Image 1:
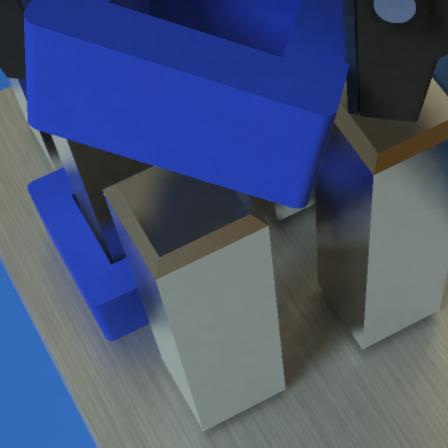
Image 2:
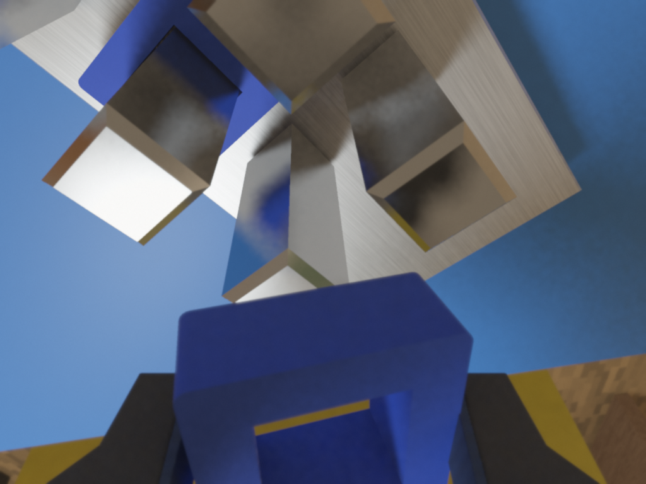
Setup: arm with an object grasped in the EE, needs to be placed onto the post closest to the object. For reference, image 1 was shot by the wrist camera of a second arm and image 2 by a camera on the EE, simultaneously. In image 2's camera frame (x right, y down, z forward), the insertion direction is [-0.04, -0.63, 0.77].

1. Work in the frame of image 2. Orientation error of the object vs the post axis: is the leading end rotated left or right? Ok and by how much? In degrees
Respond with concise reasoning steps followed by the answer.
Leading end at (311, 379)
10 mm back along its center line: (327, 429)
If it were straight, that would be at (313, 438)
The difference has a component of 13.7 px right
At about 6.77 px/mm, that's 13.7 / 6.77 = 2.0 mm
Its back end leans asin(2.0 / 10) = 12° that way, so its leading end points left
Answer: 12 deg left
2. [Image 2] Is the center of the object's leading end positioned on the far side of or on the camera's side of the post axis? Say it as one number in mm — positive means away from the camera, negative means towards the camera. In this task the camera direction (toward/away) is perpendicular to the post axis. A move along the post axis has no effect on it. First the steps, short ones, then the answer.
Image 2: leading end at (311, 379), post at (286, 304)
Image 1: leading end at (201, 82), post at (182, 199)
Let g be the gap along the axis, d the offset away from image 2's camera, and s the offset to the right in image 2
s ≈ 4.6 mm
In image 2 it looks 12.3 mm out along the axis: 0.74 g + 0.67 d - 0.02 s = 12.3
In image 1 it looks 14.4 mm out along the axis: 0.62 g - 0.69 d - 0.36 s = 14.4
Solving: g = 20.9 mm, d = -4.5 mm
Answer: -4.5
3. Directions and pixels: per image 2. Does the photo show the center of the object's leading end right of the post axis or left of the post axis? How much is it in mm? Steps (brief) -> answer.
Leading end at (311, 379), post at (286, 304)
Gap along the axis ≈ 20.9 mm
Pushed straight on, it lands at (309, 289)
Its miss has a component of 22.2 px right
Scale that way ≈ 4.82 px/mm
Offset = 22.2 / 4.82 = 4.6 mm
Answer: 4.6 mm right
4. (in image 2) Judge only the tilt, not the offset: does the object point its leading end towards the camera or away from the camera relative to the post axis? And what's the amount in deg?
12 deg away
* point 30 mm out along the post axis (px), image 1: (147, 49)
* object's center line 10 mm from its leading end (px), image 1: (211, 17)
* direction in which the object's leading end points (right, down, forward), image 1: [-0.22, 0.51, 0.83]
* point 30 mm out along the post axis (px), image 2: (282, 447)
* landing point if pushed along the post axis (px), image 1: (218, 181)
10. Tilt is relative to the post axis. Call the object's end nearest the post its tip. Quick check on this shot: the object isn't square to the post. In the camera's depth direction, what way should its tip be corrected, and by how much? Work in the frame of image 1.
Away from the camera, 5°
